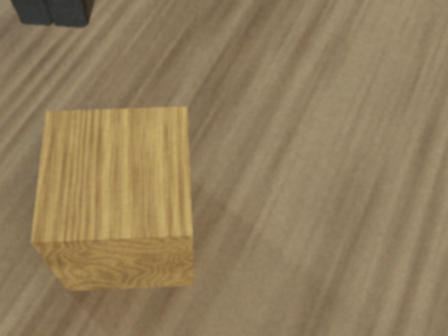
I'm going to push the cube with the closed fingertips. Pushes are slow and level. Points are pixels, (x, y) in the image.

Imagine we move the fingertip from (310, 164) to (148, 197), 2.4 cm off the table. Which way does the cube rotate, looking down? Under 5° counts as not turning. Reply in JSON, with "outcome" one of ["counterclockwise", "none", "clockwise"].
{"outcome": "none"}
